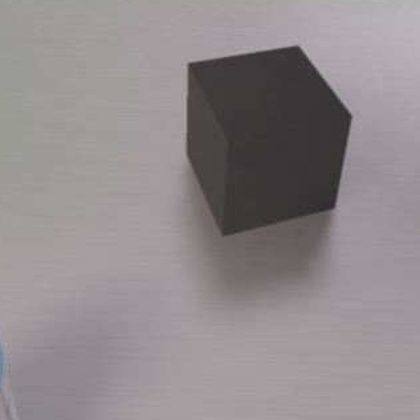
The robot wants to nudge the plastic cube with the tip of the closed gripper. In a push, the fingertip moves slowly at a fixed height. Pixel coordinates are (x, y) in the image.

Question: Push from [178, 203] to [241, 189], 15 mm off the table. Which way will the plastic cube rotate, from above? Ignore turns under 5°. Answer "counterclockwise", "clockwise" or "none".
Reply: counterclockwise
